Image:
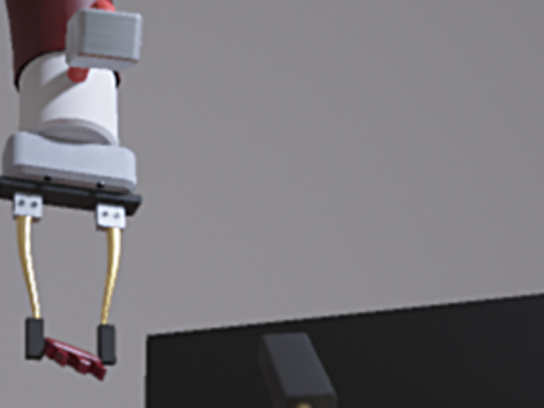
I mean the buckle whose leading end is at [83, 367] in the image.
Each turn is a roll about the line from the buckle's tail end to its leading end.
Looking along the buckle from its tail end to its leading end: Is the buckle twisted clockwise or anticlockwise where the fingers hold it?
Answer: anticlockwise
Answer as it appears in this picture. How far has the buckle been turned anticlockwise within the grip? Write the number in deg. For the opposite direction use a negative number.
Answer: -15.9
